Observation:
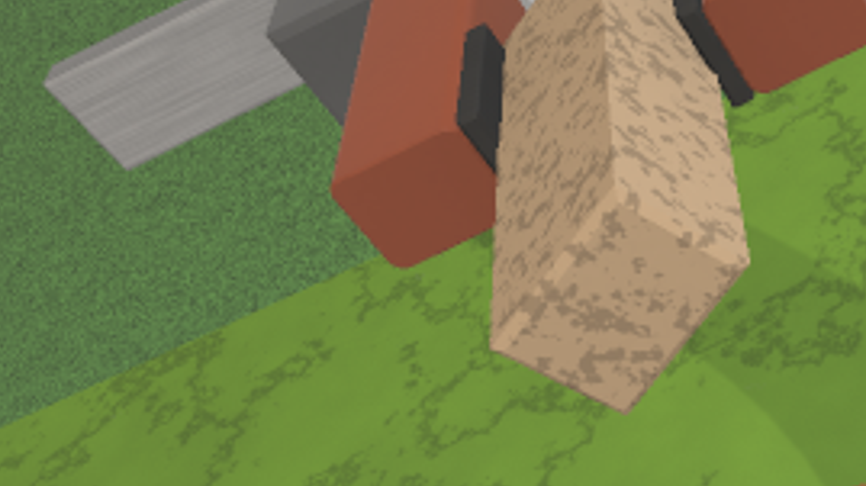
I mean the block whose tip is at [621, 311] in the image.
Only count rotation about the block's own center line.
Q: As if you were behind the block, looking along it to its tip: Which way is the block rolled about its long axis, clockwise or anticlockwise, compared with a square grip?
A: clockwise
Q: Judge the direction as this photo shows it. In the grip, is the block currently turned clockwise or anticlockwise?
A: anticlockwise
